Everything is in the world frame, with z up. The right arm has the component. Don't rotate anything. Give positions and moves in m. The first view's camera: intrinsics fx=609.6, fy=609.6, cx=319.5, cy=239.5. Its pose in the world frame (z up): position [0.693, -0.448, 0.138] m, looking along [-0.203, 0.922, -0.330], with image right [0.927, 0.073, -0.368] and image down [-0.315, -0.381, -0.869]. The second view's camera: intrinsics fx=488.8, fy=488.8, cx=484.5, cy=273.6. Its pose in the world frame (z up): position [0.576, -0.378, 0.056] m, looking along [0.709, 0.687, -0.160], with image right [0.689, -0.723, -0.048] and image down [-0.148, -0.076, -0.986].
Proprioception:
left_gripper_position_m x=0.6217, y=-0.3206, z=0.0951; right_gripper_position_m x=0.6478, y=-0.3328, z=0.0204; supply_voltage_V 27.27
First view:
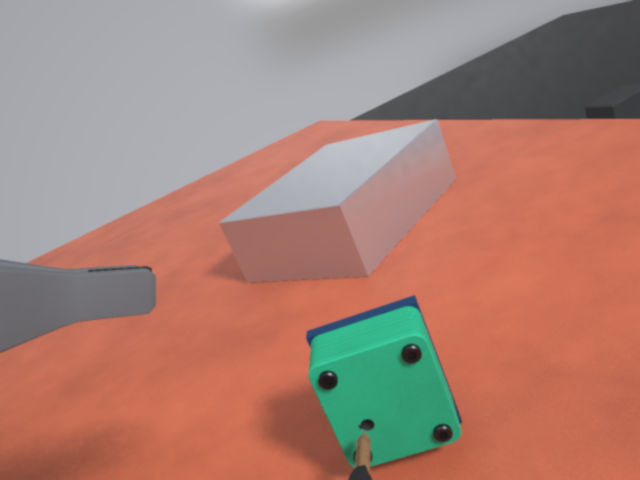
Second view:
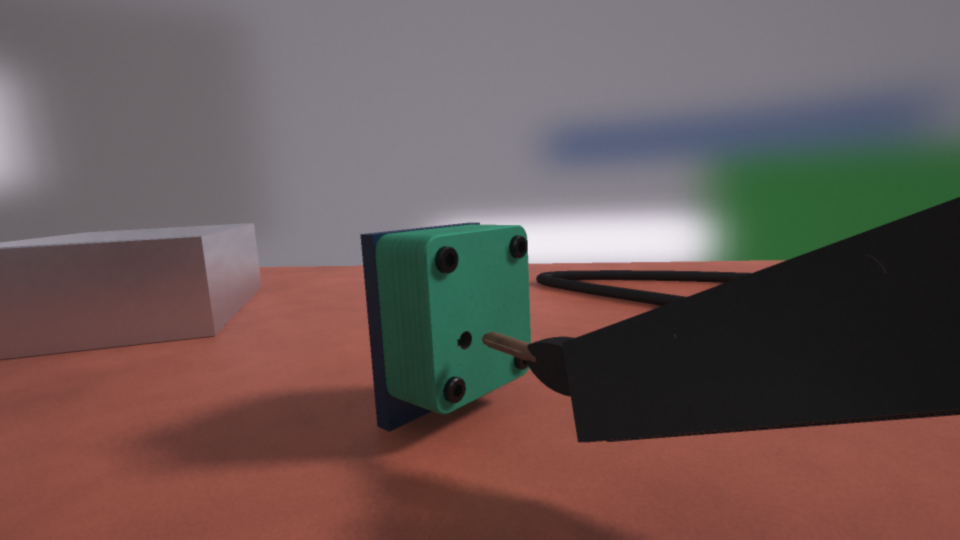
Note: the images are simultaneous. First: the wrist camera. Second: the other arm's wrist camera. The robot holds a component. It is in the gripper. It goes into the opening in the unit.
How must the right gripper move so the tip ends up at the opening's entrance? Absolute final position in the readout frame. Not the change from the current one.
x=0.6480, y=-0.3263, z=0.0185

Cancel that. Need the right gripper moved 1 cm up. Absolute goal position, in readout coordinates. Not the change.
x=0.6478, y=-0.3328, z=0.0304
